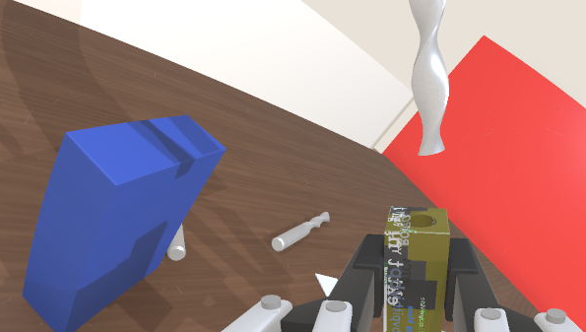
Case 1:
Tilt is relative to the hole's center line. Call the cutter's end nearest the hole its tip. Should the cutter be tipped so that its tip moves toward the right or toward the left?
Its tip should move toward the left.
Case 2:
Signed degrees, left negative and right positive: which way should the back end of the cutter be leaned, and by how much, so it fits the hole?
+3°
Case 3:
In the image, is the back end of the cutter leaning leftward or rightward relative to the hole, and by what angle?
Leftward, 3°
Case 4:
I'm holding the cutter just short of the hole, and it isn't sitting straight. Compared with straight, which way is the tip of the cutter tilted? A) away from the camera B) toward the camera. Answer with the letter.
A
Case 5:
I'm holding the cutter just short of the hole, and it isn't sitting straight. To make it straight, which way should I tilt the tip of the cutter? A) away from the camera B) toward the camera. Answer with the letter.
B
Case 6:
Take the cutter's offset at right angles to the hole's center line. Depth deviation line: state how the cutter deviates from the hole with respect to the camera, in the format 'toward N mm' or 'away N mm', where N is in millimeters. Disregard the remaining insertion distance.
away 5 mm
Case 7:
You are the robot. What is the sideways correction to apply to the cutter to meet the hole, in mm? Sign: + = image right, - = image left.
-3 mm
